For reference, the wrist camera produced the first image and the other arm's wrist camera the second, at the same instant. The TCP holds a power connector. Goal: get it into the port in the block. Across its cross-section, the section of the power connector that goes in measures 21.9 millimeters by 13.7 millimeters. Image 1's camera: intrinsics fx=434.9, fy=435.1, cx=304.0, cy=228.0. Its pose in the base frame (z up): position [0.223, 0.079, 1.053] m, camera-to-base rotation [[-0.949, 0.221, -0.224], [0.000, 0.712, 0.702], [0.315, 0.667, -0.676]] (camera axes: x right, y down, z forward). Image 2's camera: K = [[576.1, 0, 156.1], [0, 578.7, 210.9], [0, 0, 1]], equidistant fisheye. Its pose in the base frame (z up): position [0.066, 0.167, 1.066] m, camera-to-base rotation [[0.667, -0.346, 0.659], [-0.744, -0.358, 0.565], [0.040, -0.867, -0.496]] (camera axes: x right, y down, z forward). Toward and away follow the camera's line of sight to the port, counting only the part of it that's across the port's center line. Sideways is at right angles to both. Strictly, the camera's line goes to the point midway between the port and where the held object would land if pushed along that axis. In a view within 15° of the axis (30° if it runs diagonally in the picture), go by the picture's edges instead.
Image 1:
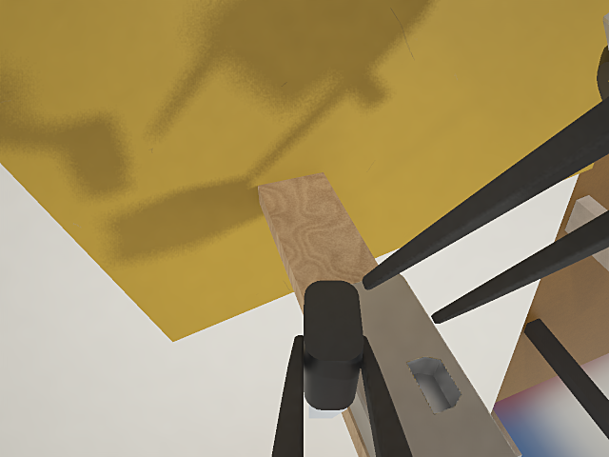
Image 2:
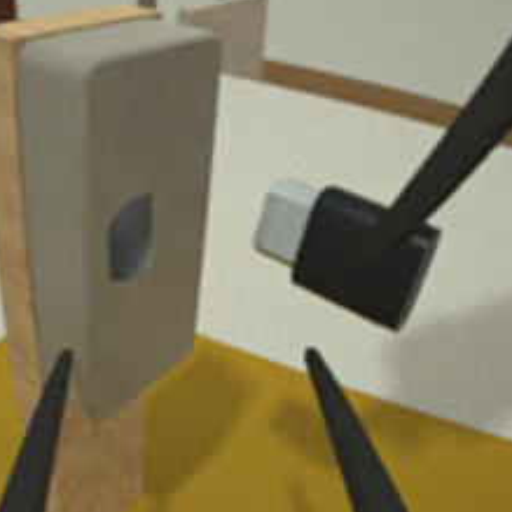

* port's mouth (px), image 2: (130, 241)
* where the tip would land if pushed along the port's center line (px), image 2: (236, 200)
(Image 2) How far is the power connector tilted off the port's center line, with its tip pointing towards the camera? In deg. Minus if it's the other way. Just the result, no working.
0.0
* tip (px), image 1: (327, 388)
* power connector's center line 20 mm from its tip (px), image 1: (329, 361)
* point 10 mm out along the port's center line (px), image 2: (162, 259)
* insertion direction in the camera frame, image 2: [-0.74, -0.36, 0.56]
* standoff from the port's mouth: 11.7 mm
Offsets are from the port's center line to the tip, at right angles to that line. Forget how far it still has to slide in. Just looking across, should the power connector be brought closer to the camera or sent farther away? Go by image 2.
closer
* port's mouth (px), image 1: (435, 381)
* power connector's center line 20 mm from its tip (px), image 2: (332, 242)
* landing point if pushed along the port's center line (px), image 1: (325, 402)
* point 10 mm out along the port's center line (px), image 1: (440, 369)
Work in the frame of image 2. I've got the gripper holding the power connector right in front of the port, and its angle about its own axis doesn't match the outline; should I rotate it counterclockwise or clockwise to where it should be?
Rotate it 18.4° counterclockwise.
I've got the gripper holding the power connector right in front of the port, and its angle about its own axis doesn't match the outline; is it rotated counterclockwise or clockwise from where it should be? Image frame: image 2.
It's rotated 18.4° clockwise from where it should be.
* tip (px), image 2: (270, 215)
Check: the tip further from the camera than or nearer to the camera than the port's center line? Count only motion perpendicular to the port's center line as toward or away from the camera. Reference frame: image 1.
nearer
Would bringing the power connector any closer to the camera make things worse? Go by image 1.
Yes
